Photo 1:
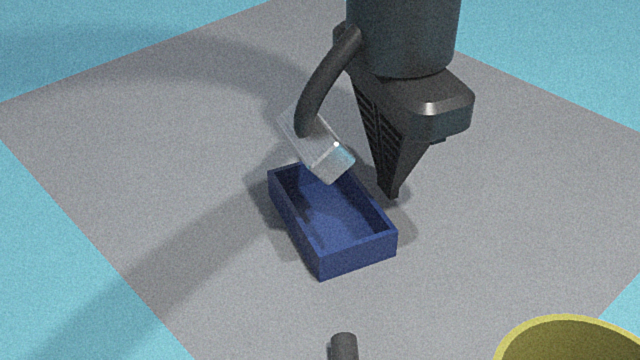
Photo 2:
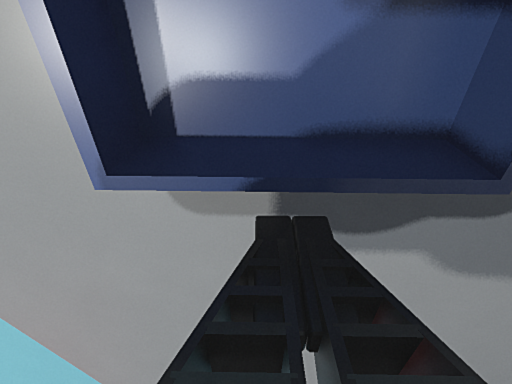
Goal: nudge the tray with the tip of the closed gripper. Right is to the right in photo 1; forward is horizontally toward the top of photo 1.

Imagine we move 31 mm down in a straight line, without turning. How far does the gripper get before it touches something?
About 16 mm
